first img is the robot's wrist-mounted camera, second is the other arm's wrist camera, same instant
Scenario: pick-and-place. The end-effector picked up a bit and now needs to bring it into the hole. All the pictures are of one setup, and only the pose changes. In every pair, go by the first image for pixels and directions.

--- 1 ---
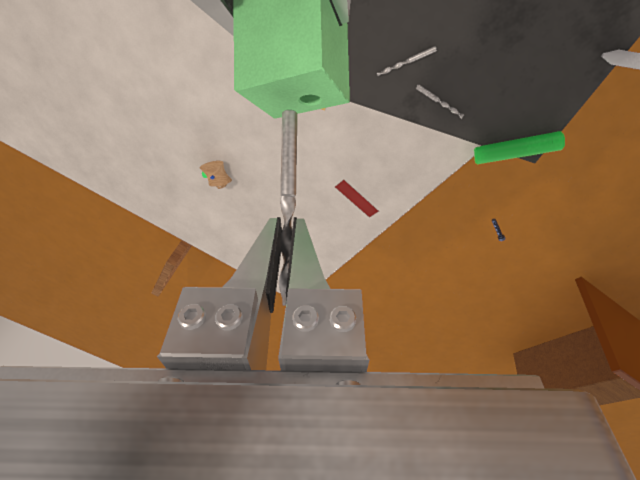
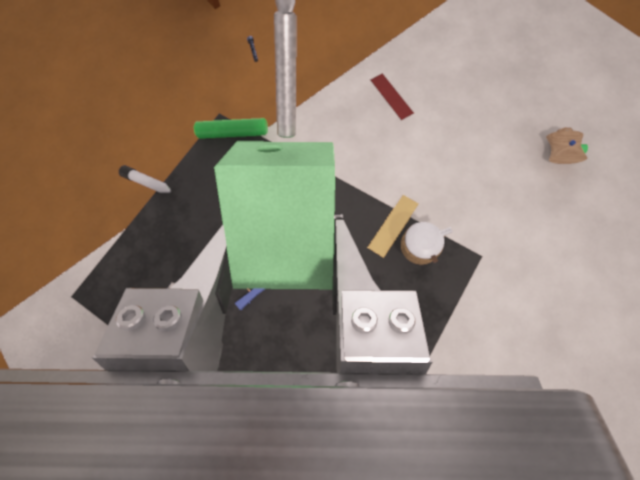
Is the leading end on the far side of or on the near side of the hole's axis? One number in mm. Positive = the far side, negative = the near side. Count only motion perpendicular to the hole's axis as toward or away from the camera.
-1.0
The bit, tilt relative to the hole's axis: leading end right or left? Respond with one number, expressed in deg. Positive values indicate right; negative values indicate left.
2.2
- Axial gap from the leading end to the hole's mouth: 4.5 mm

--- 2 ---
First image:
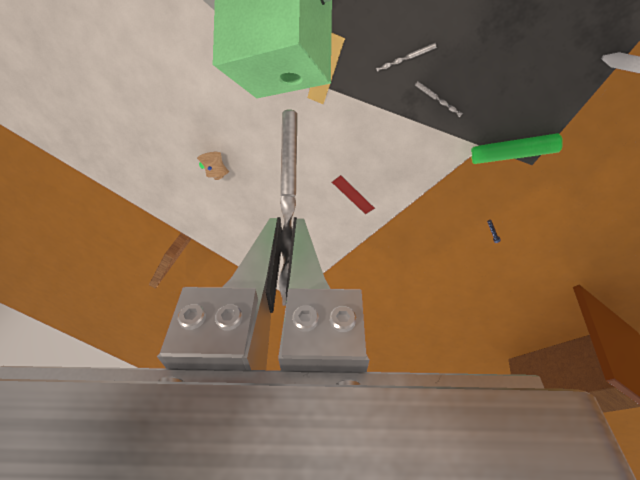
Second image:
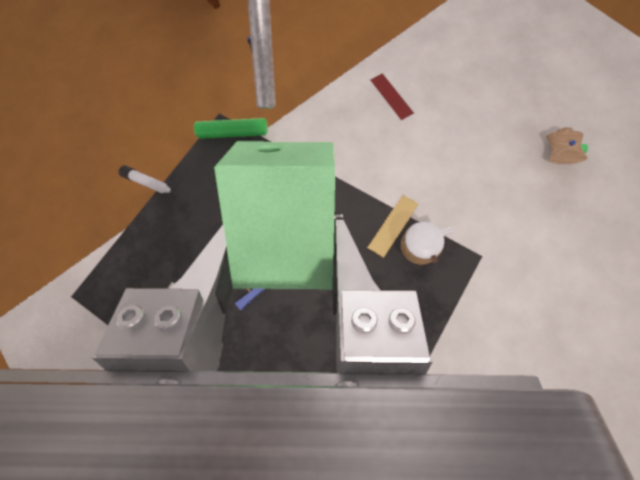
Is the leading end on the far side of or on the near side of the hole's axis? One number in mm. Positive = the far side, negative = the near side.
0.0
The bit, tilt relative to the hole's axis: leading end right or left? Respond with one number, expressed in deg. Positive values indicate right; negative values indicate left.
0.0
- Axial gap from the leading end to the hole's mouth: 11.2 mm

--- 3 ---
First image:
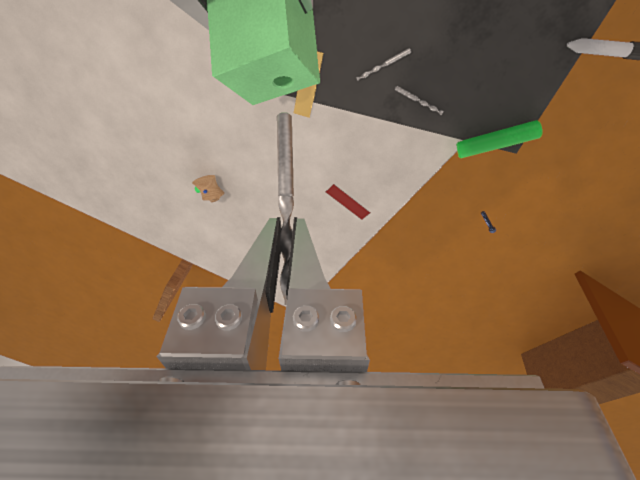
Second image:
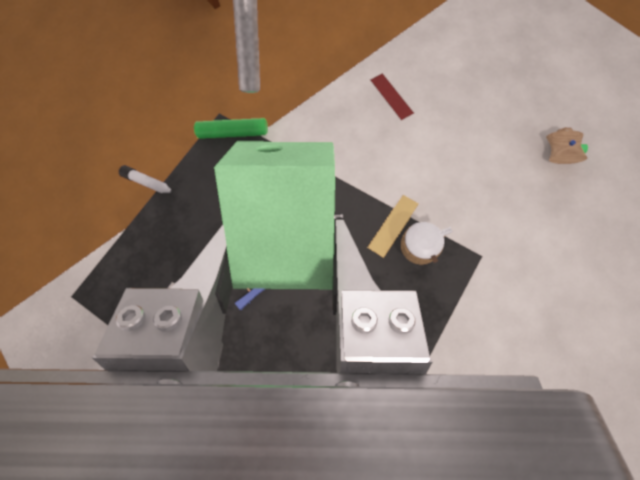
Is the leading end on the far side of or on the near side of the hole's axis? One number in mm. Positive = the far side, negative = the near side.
-7.2
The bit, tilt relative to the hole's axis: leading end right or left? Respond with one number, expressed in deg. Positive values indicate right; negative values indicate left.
3.7
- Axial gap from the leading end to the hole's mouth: 16.0 mm

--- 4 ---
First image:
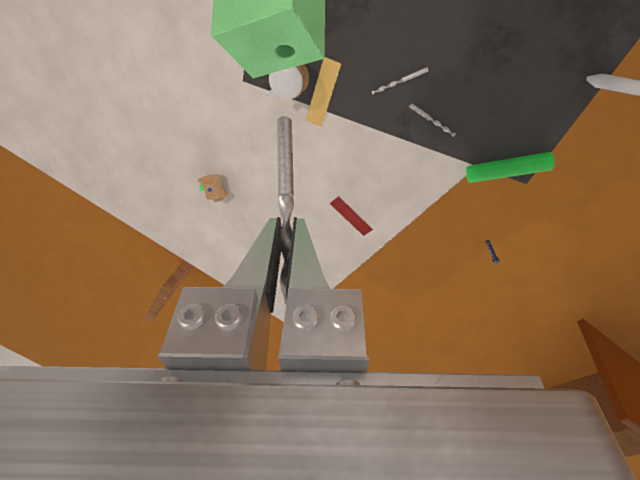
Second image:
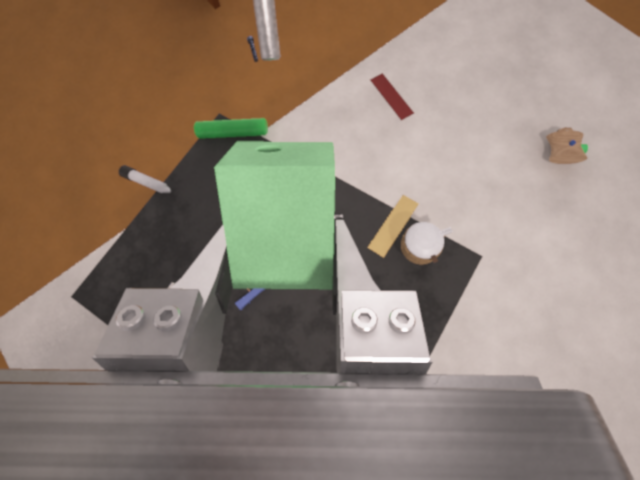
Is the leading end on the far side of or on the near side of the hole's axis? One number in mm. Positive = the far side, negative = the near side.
4.0
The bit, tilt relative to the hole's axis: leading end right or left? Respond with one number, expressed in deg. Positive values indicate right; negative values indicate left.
-2.9
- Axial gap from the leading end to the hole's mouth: 22.5 mm

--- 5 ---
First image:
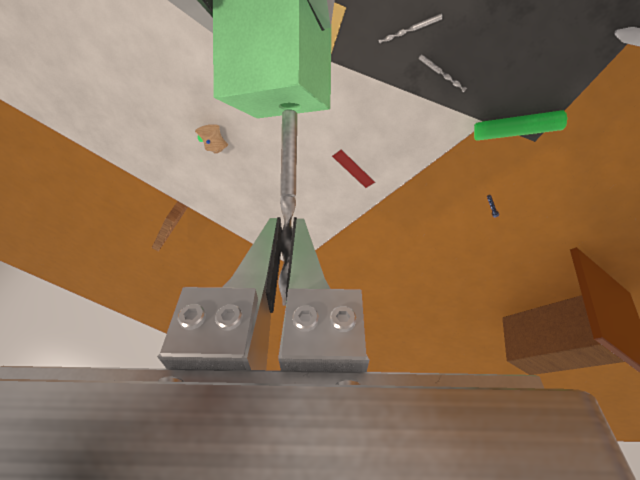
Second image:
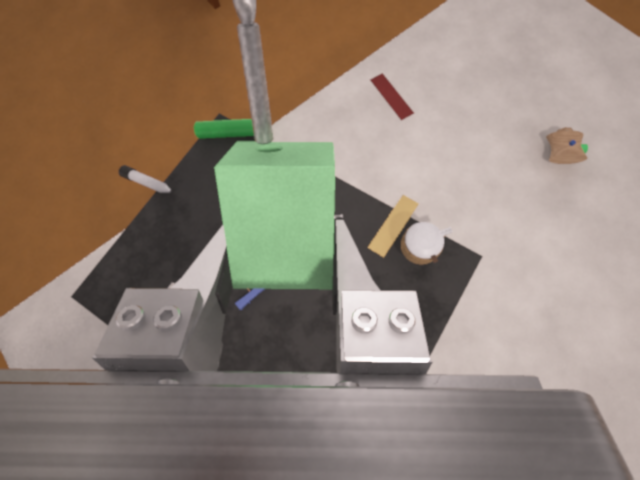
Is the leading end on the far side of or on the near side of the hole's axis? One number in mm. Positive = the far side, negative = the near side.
-2.1
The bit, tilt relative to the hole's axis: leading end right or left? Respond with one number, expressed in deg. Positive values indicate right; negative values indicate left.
0.7
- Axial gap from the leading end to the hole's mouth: 2.4 mm
